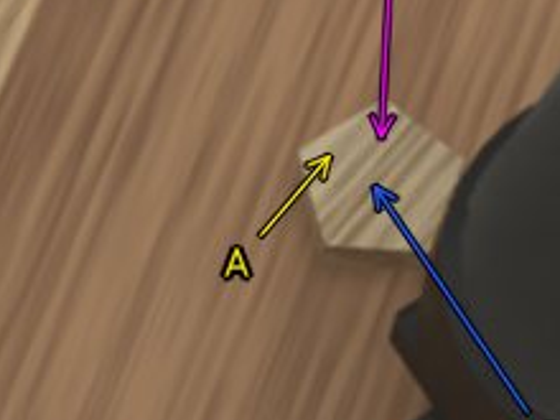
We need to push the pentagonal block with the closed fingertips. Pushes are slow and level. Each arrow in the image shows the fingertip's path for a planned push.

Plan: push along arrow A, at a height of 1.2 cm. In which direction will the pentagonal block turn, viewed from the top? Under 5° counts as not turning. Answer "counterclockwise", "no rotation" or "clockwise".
clockwise
